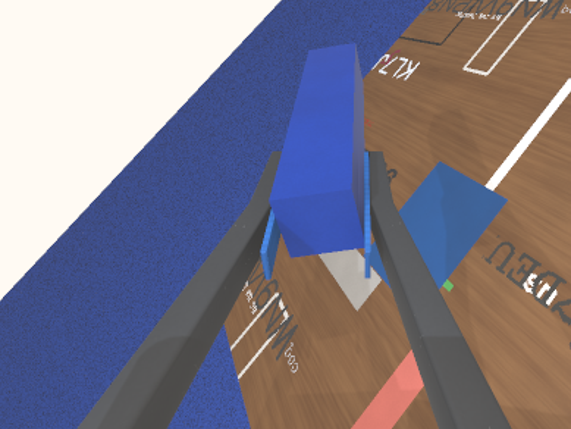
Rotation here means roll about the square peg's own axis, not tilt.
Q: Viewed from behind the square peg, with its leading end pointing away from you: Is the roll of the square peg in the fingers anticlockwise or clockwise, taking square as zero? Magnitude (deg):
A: 10° anticlockwise
